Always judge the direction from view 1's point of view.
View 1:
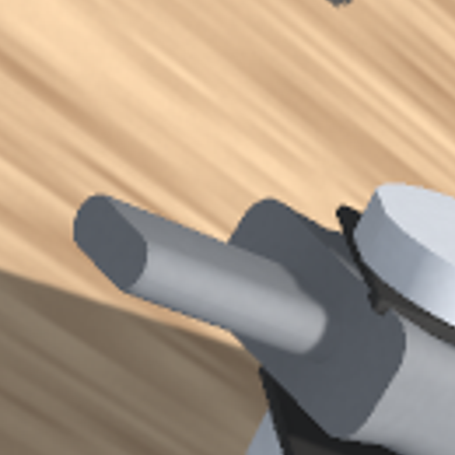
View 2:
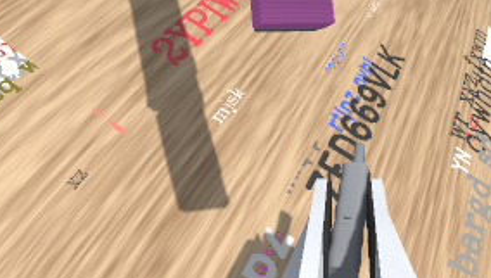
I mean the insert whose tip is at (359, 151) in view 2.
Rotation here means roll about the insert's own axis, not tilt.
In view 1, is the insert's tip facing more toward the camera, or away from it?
Toward
